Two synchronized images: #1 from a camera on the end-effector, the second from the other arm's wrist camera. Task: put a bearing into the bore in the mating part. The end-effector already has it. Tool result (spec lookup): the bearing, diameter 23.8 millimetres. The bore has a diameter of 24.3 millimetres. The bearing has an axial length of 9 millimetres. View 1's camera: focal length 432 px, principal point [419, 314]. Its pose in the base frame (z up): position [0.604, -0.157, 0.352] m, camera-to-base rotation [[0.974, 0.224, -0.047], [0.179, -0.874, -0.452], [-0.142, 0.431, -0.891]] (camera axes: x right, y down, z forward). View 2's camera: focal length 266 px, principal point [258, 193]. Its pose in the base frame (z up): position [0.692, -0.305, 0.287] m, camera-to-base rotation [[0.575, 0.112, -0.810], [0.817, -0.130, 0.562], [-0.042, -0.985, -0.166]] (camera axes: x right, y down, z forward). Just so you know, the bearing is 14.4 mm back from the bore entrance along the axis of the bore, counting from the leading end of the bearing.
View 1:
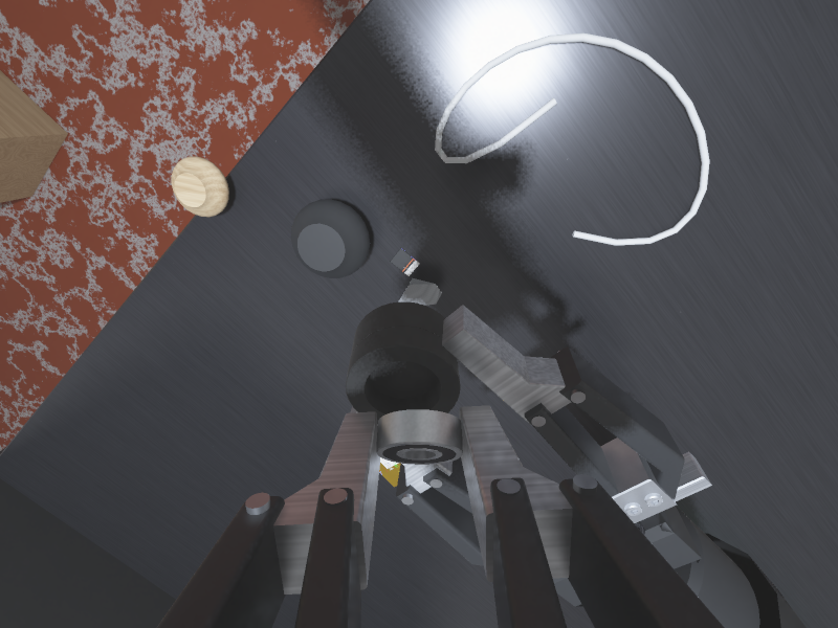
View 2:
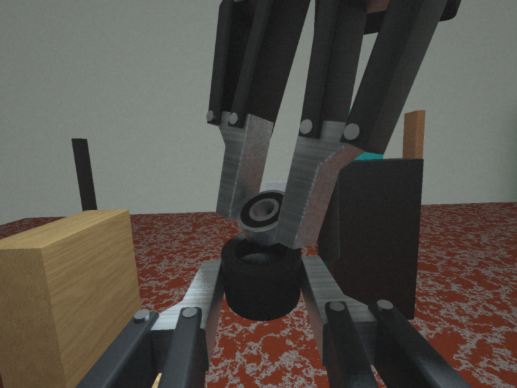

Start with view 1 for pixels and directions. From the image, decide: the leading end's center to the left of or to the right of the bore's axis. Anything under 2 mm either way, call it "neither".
right
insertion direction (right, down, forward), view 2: [0.04, 0.93, 0.37]
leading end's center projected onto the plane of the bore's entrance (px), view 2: [271, 252]
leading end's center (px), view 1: [419, 423]
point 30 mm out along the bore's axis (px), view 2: [258, 186]
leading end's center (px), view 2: [270, 223]
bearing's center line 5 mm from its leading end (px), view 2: [266, 215]
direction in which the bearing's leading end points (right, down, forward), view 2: [0.33, 0.74, 0.58]
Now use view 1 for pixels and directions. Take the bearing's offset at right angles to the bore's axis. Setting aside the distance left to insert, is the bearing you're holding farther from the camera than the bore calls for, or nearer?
Nearer
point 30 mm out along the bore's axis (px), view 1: [399, 473]
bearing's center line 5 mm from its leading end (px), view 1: [419, 441]
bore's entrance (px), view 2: [260, 249]
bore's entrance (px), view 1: [402, 390]
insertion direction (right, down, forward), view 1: [-0.01, -0.56, 0.83]
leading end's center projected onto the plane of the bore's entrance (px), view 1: [419, 388]
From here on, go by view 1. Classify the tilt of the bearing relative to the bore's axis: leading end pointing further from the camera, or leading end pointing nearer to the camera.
nearer
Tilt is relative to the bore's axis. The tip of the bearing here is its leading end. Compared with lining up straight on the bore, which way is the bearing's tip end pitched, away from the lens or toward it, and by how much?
Toward the lens, 23.8°
